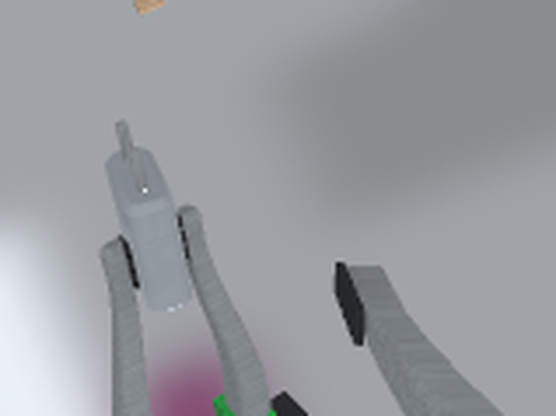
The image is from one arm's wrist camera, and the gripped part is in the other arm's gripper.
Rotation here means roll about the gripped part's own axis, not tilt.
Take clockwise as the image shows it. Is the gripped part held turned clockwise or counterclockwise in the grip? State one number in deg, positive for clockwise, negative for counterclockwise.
+14

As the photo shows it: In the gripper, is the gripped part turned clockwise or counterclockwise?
clockwise

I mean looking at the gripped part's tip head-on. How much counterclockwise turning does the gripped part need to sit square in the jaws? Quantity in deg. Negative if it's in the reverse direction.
+14

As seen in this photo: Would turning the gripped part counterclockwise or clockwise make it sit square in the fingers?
counterclockwise
